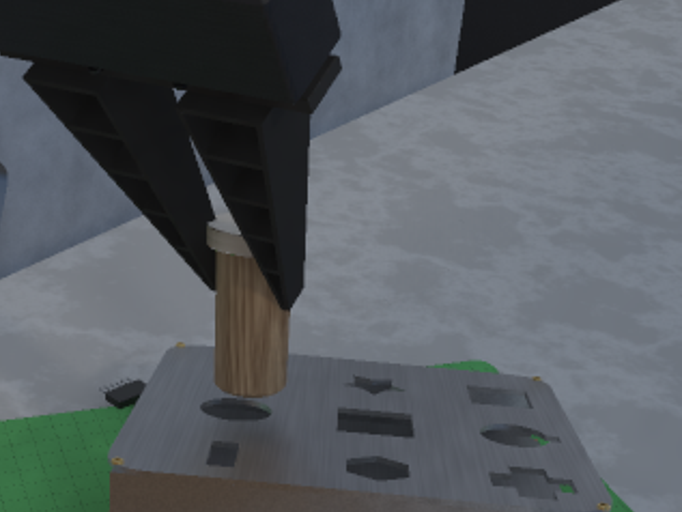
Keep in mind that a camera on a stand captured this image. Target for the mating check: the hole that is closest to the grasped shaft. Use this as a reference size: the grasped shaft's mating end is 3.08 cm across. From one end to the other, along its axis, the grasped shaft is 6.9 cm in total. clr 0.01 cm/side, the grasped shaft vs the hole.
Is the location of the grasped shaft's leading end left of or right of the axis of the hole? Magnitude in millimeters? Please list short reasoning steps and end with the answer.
Tip at (250, 386), hole at (236, 409)
Gap along the axis ≈ 11.3 mm
Pushed straight in, it lands at (248, 411)
Its miss has a component of 12.0 px right
Scale that way ≈ 2.34 px/mm
Offset = 12.0 / 2.34 = 5.1 mm
Answer: 5.1 mm right

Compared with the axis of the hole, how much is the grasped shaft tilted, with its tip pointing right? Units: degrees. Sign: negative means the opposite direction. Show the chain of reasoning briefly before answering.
Tip at (250, 386)
50 mm back along its center line: (254, 270)
If it were straight, that would be at (258, 268)
The difference has a component of 4.2 px left
At about 2.46 px/mm, that's 4.2 / 2.46 = 1.7 mm
Its tail end leans asin(1.7 / 50) = 2° that way, so its tip points right
Answer: +2

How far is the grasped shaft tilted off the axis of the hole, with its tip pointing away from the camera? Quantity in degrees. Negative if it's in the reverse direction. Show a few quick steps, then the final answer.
If it were straight, the grasped shaft would be seen about 73° from end-on
It's seen about 68° from end-on
Its tail end leans 73 - 68 = 5° towards the camera, so its tip points away from the camera
Answer: +5

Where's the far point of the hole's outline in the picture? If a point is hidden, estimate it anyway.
(237, 398)

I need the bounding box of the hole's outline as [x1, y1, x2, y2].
[200, 398, 272, 421]
